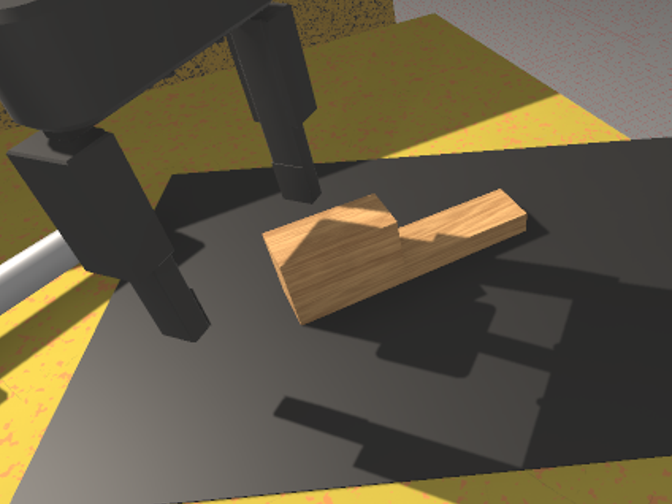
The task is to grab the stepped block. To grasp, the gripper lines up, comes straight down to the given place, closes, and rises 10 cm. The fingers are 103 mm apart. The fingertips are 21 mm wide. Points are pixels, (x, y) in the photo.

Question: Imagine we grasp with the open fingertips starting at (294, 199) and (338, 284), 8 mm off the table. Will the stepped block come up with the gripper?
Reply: No
